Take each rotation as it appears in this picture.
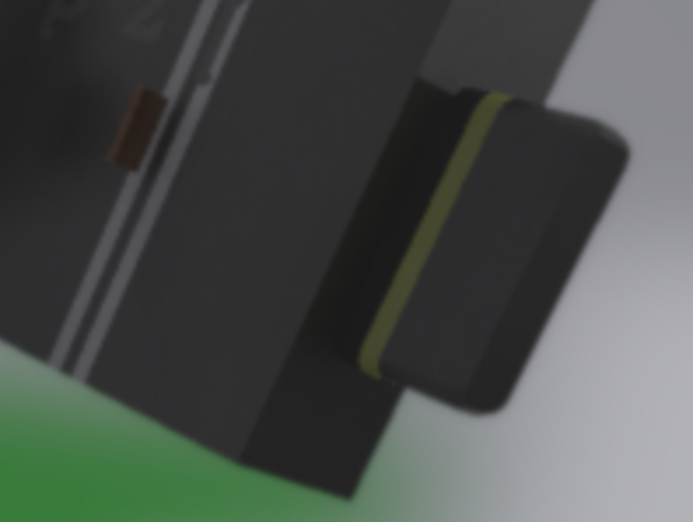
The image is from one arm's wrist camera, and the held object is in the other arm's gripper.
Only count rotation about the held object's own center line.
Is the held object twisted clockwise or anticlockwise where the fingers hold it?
clockwise
